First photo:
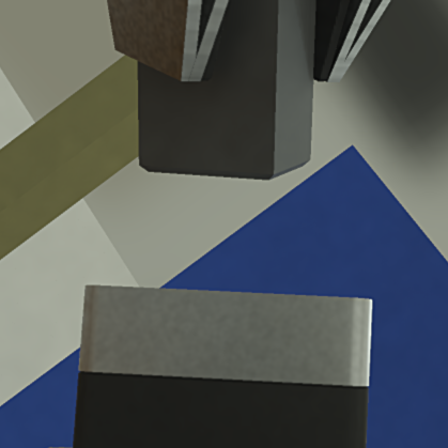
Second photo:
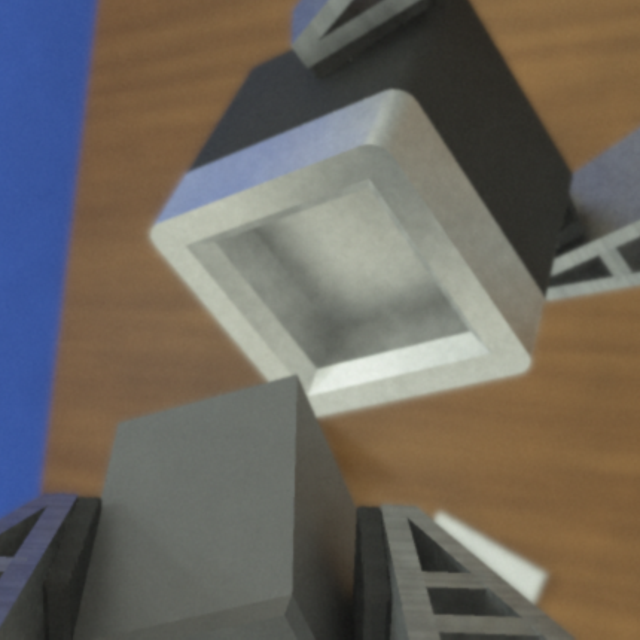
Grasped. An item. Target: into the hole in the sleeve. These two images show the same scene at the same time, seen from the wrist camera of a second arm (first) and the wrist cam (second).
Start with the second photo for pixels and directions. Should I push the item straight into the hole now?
Not yet. Tilt the item's back end 13 deg to the left and 15 deg away from the viewer, pivoting on its tip. Twist it 14 deg anticlockwise, as seen from its back end. Shift the item 2.4 mm to the right and 7.6 mm toward the viewer. Then push it straight in.

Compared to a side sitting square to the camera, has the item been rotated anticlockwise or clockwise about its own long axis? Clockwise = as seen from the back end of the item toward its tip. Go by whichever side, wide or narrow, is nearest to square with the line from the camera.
anticlockwise

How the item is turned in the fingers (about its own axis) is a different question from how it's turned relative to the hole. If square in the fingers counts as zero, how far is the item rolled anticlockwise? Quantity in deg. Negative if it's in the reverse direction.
21
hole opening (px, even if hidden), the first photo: (238, 301)
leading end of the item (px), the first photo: (229, 169)
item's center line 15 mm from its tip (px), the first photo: (230, 60)
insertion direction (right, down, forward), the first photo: [-0.05, 0.99, -0.10]
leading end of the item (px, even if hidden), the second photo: (241, 461)
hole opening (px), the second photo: (335, 298)
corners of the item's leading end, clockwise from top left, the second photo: (131, 420), (291, 377), (346, 499), (196, 536)
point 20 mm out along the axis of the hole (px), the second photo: (278, 436)
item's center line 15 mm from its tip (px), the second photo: (232, 572)
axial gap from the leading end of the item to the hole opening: 19.3 mm
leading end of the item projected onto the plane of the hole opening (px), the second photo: (298, 331)
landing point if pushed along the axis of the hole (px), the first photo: (221, 303)

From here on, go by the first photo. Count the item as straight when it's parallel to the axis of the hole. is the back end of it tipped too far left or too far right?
left

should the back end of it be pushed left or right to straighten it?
right
